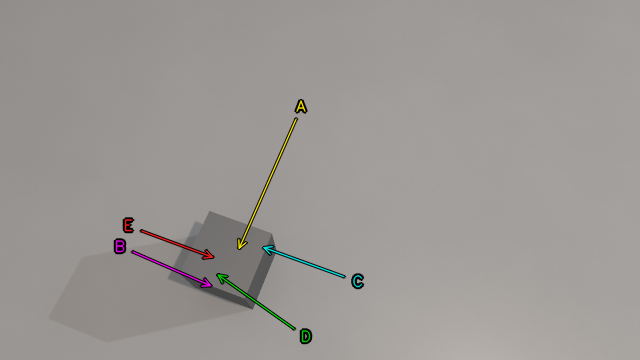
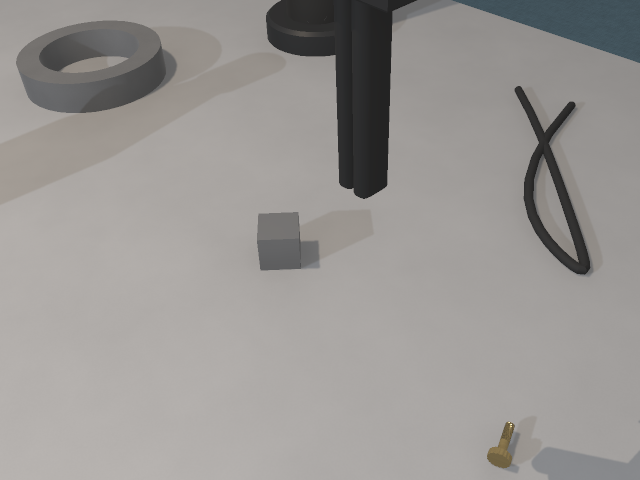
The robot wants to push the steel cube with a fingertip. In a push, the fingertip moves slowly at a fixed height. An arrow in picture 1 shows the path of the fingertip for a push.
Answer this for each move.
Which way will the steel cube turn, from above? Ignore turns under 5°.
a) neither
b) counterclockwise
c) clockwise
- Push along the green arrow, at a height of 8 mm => c
